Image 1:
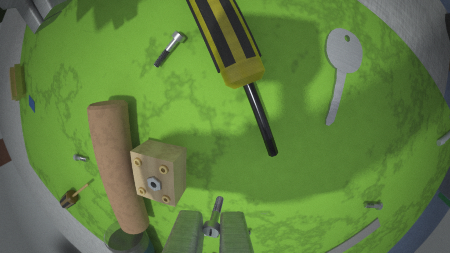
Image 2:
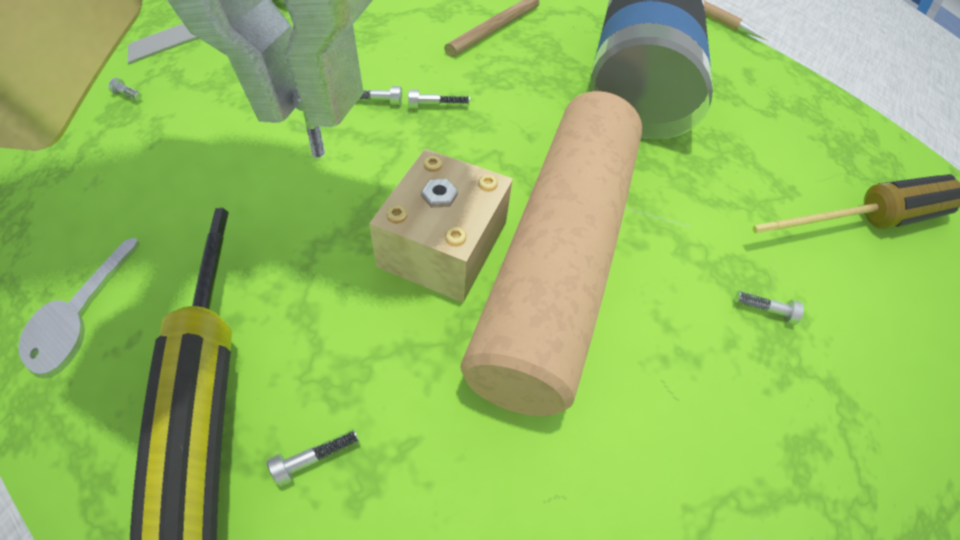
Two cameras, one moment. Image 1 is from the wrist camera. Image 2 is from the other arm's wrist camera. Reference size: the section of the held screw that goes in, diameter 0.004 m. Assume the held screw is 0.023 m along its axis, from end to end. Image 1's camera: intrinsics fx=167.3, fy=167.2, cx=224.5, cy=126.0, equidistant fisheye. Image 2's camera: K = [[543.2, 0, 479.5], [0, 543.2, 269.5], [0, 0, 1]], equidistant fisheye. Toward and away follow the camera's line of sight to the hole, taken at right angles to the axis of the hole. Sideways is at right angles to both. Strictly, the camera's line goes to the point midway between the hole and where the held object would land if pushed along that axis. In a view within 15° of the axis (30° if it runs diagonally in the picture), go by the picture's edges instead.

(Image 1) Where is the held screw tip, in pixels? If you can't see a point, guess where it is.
(220, 198)

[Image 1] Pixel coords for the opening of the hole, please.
(153, 184)

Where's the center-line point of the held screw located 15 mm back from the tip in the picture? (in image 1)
(214, 219)

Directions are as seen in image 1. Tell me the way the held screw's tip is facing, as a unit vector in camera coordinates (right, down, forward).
[0.15, -0.27, 0.95]

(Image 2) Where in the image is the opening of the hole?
(439, 190)

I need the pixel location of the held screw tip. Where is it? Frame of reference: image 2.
(318, 153)

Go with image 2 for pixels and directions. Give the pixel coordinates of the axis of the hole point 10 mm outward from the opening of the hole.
(439, 164)

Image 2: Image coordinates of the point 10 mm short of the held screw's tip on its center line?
(313, 128)

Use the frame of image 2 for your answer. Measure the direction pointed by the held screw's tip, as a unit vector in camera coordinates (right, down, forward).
[-0.06, 0.57, 0.82]

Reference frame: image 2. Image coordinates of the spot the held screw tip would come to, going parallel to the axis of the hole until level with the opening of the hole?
(318, 154)

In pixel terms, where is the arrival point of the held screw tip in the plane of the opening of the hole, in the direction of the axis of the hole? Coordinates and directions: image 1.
(220, 198)

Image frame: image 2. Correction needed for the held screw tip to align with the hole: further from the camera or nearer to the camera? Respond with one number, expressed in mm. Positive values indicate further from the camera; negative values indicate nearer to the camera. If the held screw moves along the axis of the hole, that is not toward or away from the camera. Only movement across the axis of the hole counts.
-20.9

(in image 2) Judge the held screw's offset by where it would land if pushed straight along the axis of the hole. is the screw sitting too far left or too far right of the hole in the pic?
too far left

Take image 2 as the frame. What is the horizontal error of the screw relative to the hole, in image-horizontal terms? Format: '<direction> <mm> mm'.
left 33.2 mm
